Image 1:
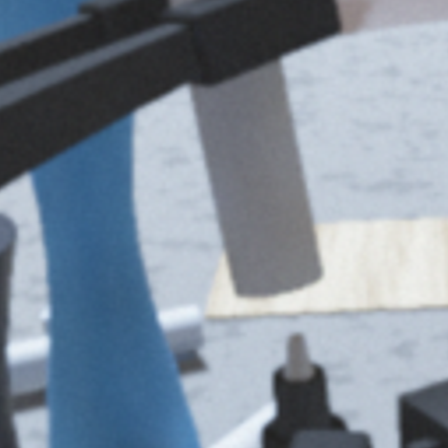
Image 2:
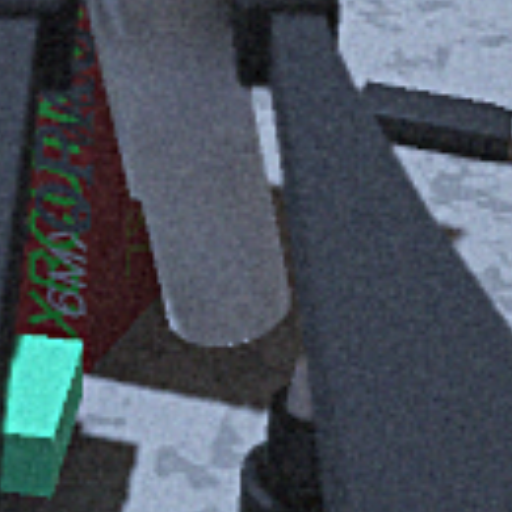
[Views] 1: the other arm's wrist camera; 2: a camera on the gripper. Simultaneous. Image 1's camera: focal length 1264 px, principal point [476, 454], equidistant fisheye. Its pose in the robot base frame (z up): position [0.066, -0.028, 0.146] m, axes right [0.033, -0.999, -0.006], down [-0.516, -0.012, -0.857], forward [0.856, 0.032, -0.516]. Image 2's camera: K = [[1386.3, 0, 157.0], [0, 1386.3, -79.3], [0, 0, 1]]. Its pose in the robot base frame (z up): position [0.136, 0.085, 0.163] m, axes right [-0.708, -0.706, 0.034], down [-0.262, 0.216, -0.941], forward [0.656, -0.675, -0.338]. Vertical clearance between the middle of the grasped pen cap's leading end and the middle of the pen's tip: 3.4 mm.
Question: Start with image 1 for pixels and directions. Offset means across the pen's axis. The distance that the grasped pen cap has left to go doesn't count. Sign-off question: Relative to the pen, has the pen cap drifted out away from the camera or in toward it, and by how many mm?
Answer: Out away from the camera, 8 mm
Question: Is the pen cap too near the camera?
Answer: No
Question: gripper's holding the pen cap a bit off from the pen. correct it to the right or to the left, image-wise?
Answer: to the right
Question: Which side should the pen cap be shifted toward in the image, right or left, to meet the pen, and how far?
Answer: Right, 1 mm
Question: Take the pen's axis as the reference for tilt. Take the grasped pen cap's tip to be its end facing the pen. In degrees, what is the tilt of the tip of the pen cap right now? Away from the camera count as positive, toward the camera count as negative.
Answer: -11°
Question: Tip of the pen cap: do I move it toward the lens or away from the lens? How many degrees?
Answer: Away from the lens, 11°
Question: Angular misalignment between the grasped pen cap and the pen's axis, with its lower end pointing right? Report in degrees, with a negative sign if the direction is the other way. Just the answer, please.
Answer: 8
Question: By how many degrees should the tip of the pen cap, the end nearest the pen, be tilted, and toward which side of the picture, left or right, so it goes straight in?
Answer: 8° to the left
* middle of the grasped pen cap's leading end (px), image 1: [279, 286]
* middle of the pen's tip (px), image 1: [296, 337]
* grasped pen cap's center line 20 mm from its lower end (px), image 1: [246, 127]
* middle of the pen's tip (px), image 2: [309, 362]
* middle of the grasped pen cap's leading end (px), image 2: [229, 308]
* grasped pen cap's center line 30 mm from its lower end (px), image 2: [168, 17]
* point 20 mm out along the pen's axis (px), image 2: [325, 169]
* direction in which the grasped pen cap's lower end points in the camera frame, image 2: [0.19, 0.92, 0.34]
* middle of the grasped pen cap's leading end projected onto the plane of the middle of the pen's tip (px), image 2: [227, 339]
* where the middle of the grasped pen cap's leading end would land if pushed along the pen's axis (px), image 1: [281, 311]
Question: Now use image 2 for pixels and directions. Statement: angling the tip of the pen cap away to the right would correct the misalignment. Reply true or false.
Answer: false
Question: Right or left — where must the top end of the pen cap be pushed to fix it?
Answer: It must be pushed to the right.
